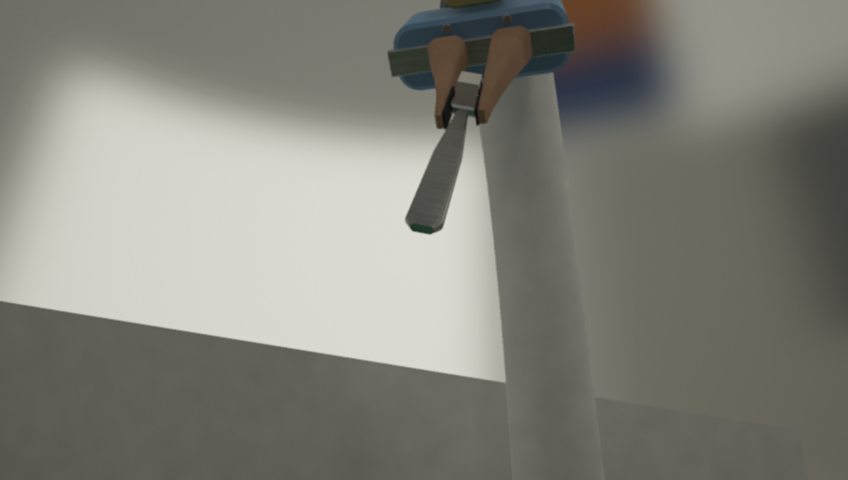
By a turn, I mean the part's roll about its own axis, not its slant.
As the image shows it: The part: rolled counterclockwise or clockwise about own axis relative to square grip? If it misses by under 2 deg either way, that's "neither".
clockwise
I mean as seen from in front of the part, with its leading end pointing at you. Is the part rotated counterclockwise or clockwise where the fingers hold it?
clockwise
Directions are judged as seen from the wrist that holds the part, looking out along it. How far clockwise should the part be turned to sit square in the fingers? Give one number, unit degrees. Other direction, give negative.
17
